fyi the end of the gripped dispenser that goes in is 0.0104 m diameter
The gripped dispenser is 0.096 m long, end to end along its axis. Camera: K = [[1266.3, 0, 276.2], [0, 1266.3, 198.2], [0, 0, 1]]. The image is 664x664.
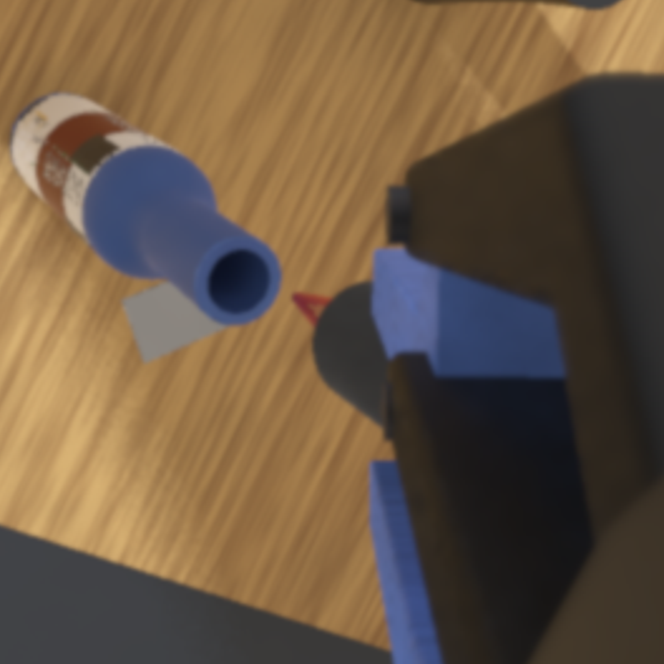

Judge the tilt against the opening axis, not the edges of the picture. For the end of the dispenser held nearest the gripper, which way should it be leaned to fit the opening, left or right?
right

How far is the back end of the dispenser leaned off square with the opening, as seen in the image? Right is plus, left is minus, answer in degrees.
-4°

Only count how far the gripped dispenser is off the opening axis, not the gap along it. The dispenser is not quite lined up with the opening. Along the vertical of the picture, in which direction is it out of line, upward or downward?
Downward

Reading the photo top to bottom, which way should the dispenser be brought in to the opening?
Toward the top

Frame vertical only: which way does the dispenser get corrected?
Toward the top

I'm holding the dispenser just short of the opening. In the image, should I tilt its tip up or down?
Up

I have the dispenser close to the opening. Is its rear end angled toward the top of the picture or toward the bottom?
Top

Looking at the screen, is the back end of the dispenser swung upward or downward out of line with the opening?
upward

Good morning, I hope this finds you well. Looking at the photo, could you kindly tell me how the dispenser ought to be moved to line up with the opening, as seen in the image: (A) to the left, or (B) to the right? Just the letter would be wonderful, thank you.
A
